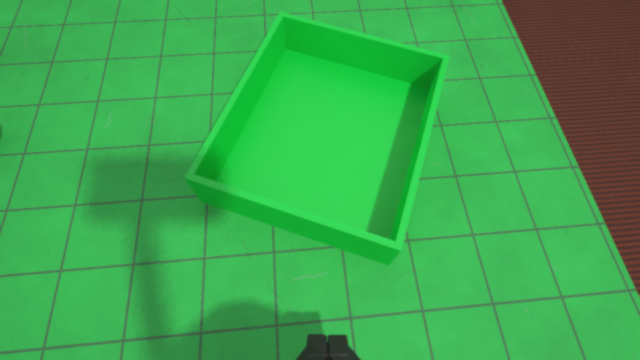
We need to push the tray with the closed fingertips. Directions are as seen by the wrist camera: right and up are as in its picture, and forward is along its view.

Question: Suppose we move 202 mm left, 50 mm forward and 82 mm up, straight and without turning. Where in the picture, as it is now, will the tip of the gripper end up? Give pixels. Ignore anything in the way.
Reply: [0, 175]

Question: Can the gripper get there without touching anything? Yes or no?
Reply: Yes

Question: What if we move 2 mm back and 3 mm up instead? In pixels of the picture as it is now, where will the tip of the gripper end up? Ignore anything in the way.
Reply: [327, 339]

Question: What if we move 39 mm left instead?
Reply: [245, 344]

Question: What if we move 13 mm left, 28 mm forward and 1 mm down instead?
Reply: [302, 324]

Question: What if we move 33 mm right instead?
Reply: [396, 344]
